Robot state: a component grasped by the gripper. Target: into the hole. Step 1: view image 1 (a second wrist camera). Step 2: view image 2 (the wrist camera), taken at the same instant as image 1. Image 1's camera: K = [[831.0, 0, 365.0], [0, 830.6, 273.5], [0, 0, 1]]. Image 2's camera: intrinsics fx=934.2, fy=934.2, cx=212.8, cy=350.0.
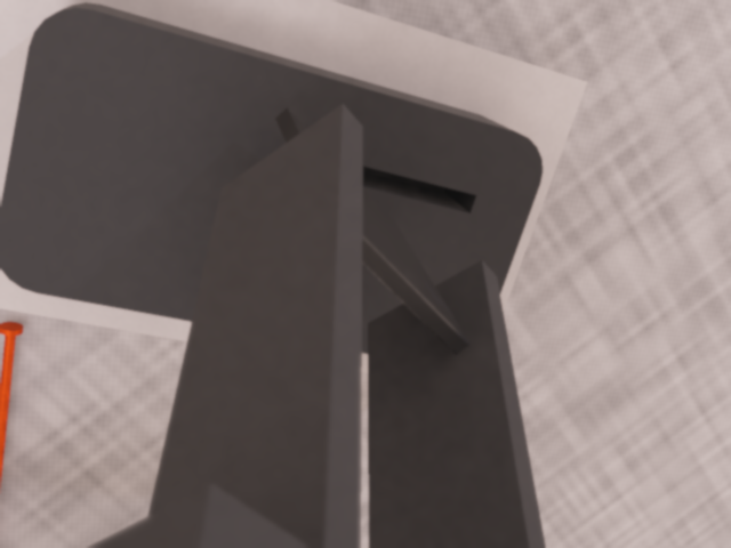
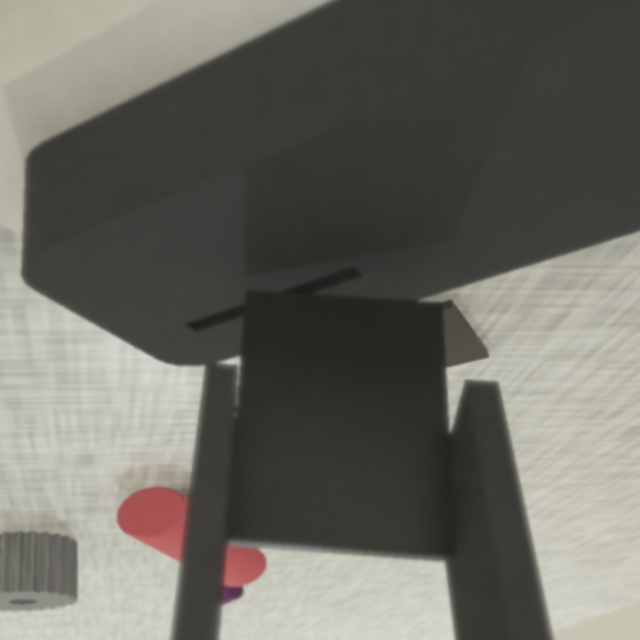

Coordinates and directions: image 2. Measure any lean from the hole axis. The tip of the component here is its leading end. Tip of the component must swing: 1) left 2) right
1
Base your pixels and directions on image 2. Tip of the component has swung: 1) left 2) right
2
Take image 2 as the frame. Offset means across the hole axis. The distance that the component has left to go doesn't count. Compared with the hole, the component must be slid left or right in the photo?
Left
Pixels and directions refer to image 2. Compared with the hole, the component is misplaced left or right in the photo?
Right
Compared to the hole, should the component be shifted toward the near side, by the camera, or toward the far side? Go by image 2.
Toward the far side, 4 mm.
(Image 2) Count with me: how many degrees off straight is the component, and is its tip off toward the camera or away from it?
6 degrees, away from the camera.
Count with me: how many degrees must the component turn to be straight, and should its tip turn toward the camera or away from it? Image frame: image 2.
6 degrees, toward the camera.
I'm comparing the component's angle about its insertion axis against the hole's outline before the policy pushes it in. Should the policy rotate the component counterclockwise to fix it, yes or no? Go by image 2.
Yes.
